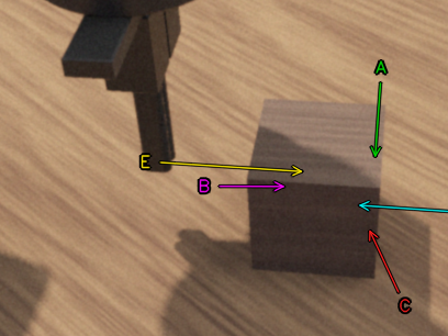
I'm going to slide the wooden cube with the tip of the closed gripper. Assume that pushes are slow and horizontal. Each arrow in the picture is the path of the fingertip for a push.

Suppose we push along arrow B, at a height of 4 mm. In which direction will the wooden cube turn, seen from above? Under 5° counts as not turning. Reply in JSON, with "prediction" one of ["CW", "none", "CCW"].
{"prediction": "CW"}

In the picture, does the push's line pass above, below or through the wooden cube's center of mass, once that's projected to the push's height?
Above it

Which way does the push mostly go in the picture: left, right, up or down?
right

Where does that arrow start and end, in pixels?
From [219, 186] to [283, 186]
